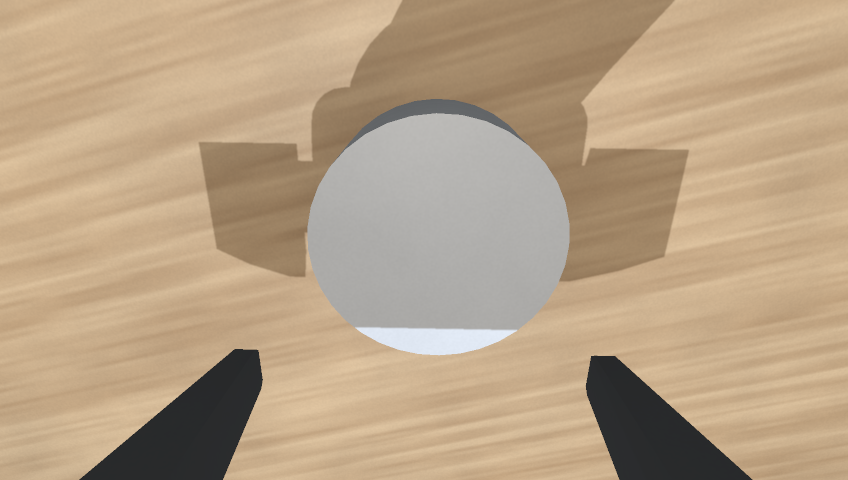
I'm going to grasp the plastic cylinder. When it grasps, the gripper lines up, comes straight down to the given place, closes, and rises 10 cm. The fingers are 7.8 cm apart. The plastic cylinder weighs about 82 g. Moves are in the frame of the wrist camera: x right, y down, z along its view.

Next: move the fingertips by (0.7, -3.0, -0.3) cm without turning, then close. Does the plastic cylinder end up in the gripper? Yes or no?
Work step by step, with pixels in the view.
Open fingertips: (285, 240) and (621, 246)
Their height above the table: 3.4 cm
Way in: clear.
Between the pads: nothing. They close 0.5 cm short of it.
Answer: No

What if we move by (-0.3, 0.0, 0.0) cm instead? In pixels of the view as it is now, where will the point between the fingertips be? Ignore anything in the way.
(413, 368)

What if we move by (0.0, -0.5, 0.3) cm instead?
(424, 342)

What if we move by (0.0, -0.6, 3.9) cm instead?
(424, 317)

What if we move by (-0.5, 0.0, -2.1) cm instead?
(397, 397)

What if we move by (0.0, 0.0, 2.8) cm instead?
(424, 342)
